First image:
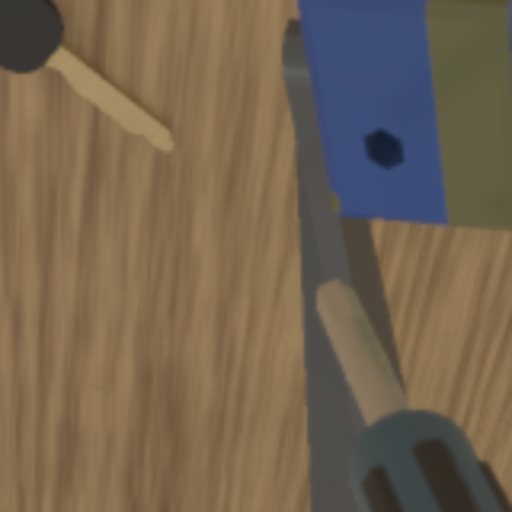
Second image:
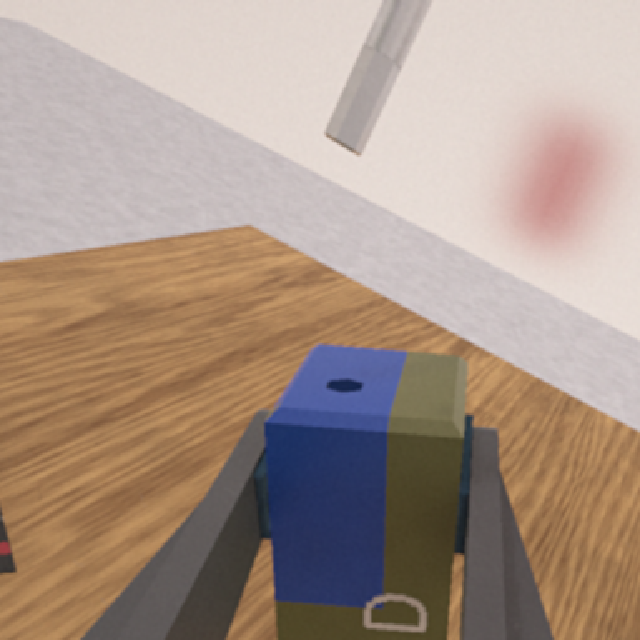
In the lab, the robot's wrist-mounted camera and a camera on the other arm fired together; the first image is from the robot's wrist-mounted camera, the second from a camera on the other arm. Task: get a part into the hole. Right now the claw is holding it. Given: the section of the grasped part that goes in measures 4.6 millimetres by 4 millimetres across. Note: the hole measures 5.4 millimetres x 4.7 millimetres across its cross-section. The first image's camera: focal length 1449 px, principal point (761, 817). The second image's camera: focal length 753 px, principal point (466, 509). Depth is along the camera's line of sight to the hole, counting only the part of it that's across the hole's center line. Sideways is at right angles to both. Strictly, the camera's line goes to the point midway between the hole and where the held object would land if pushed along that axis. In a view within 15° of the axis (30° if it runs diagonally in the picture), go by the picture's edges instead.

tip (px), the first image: (334, 297)
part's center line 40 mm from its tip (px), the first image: (415, 473)
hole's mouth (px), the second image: (344, 385)
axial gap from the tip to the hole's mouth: 29.1 mm
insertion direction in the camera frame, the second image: [-0.08, 0.87, 0.50]
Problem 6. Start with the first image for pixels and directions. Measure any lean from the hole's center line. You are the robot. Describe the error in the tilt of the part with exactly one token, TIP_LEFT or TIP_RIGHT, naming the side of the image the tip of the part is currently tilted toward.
TIP_LEFT
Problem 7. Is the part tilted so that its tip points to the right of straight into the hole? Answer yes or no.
no
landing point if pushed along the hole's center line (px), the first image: (386, 162)
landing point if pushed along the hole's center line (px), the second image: (343, 390)
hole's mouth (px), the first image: (384, 149)
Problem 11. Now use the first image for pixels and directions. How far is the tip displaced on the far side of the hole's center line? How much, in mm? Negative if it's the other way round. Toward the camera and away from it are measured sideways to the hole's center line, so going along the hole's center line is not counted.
1.5
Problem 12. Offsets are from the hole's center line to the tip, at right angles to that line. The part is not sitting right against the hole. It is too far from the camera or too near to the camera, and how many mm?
Too far from the camera, by 1.5 mm.
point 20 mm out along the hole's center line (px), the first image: (349, 238)
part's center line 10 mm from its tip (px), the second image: (382, 57)
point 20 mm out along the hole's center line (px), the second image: (344, 228)
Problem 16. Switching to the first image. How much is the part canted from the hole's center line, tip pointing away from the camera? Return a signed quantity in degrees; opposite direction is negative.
20
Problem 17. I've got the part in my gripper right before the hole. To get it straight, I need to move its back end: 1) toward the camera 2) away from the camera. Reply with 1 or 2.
2
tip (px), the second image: (342, 146)
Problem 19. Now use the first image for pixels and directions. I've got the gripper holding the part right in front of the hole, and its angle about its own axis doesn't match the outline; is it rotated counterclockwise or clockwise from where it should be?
It's rotated 15° clockwise from where it should be.
